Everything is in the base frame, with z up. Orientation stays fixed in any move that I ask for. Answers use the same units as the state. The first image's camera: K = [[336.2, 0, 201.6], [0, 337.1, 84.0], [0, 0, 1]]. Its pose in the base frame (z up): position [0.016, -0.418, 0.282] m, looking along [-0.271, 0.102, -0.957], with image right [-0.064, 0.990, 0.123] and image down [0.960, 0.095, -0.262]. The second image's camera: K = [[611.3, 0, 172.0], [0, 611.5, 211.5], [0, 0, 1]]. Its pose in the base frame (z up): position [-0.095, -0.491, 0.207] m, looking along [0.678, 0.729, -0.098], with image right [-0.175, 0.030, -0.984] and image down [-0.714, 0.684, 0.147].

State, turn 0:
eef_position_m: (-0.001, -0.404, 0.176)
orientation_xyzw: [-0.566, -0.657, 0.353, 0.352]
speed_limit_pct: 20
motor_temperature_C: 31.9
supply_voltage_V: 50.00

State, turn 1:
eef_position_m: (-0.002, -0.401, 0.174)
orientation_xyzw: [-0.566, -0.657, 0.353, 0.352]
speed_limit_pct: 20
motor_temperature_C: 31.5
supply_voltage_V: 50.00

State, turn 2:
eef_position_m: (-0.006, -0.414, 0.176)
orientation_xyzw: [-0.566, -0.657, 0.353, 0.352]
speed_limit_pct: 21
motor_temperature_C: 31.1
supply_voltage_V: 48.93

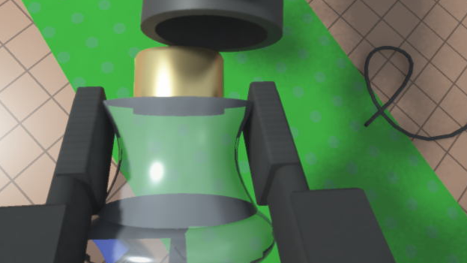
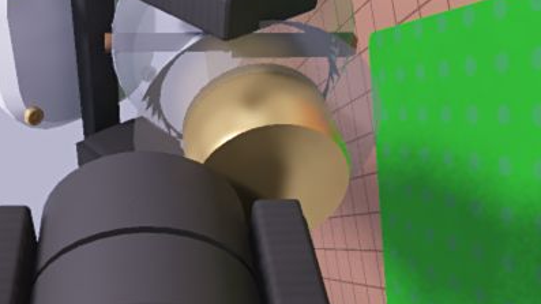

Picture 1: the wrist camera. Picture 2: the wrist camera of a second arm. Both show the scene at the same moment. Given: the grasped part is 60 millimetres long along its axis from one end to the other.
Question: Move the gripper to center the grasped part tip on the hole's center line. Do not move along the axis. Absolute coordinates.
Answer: (-0.003, -0.407, 0.199)
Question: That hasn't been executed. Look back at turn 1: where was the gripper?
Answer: (-0.002, -0.401, 0.174)
